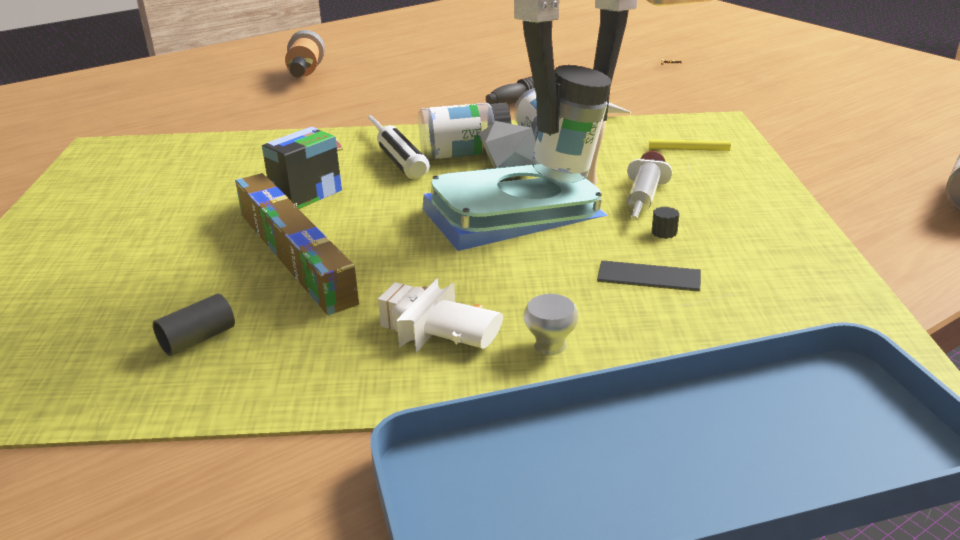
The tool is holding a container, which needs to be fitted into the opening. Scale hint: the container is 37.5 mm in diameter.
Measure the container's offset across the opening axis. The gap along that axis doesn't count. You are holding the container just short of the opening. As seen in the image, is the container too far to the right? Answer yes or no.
Yes

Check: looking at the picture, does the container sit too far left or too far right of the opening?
Too far right

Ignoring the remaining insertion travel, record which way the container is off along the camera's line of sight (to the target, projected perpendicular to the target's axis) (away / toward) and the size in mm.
Away, 5.5 mm

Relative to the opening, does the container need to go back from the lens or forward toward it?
Forward toward the lens, 5.5 mm.

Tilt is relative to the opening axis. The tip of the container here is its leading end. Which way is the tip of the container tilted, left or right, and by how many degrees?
Left, 7 degrees

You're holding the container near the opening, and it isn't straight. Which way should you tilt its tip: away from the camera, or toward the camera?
toward
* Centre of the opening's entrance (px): (529, 185)
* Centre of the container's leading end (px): (559, 170)
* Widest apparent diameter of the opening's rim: 65 px
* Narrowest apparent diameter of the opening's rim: 26 px
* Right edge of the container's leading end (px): (584, 176)
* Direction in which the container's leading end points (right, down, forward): [-0.18, 0.83, 0.52]
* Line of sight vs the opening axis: 67°
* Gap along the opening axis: 10.0 mm
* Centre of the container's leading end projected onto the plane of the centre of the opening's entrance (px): (557, 185)
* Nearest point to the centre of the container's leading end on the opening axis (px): (531, 171)
